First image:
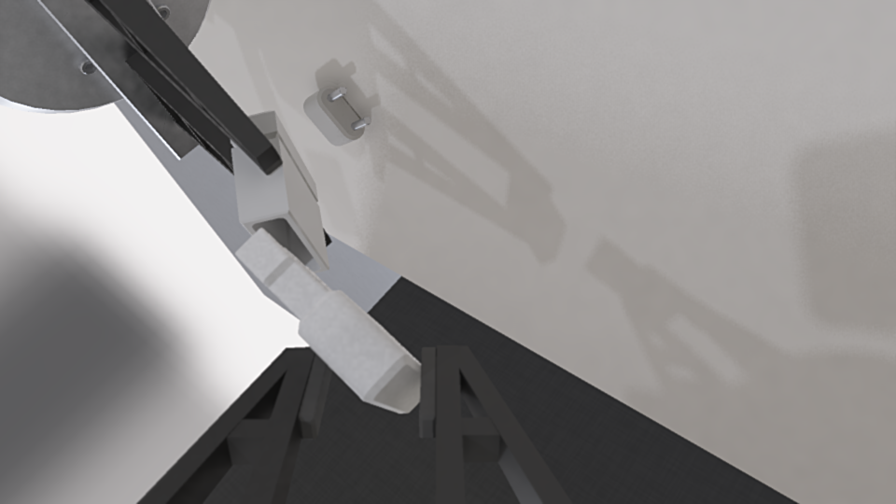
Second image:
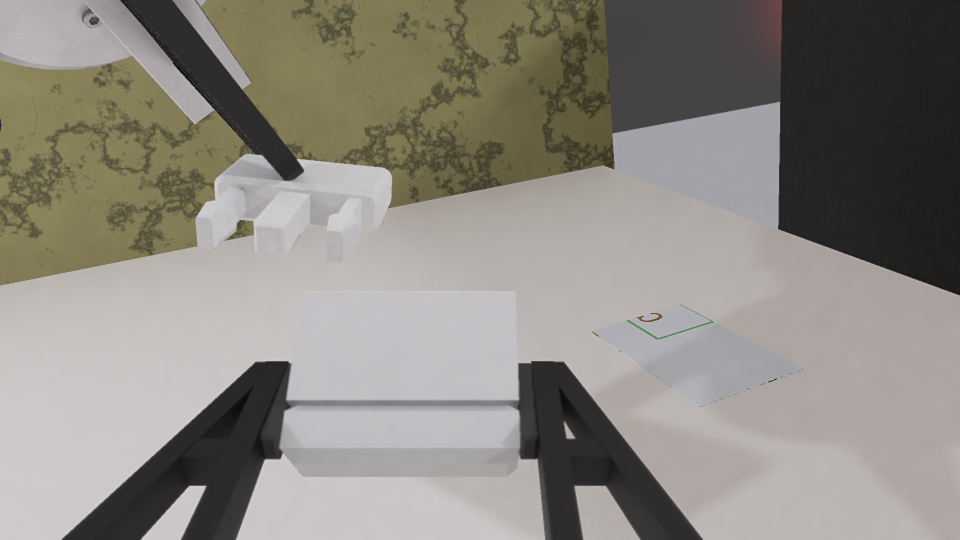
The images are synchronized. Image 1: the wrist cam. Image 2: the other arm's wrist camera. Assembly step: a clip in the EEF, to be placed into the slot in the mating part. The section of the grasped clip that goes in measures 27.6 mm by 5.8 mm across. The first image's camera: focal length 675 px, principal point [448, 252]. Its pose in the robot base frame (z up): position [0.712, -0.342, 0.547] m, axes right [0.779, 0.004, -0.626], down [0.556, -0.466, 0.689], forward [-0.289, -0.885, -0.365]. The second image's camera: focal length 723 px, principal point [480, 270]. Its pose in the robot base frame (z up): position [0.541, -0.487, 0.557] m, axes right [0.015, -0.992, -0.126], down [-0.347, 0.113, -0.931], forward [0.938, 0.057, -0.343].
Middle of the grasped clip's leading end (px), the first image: [276, 262]
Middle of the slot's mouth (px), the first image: [289, 249]
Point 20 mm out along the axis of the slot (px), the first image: [301, 337]
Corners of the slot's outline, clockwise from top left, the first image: [249, 224], [284, 216], [322, 269], [293, 276]
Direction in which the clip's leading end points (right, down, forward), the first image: [-0.72, -0.63, 0.28]
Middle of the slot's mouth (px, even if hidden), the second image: [411, 305]
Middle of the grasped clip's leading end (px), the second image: [269, 240]
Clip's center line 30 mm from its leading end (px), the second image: [314, 182]
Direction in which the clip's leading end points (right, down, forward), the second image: [-0.05, 0.43, -0.90]
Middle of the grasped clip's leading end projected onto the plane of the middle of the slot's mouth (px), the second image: [256, 315]
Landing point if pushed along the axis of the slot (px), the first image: [266, 190]

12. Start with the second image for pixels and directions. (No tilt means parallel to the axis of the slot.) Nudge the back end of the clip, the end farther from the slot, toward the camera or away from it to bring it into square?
Toward the camera

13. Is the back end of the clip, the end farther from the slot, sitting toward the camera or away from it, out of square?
Away from it

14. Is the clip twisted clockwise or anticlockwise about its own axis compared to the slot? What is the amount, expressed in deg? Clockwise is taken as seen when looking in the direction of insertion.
Anticlockwise, 4°

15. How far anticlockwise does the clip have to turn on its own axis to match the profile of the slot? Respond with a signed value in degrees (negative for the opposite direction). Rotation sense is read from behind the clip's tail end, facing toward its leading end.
-4

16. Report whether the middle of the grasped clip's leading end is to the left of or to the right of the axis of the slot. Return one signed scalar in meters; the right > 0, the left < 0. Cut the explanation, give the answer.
-0.024

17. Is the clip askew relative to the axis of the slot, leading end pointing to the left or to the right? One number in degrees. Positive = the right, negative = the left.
-10

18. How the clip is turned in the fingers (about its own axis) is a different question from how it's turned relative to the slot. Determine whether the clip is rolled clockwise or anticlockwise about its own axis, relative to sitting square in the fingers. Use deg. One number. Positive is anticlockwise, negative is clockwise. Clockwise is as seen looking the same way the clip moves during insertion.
+10

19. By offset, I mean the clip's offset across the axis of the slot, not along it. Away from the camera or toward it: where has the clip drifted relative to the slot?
Away from it

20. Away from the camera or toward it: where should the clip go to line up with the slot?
Toward it
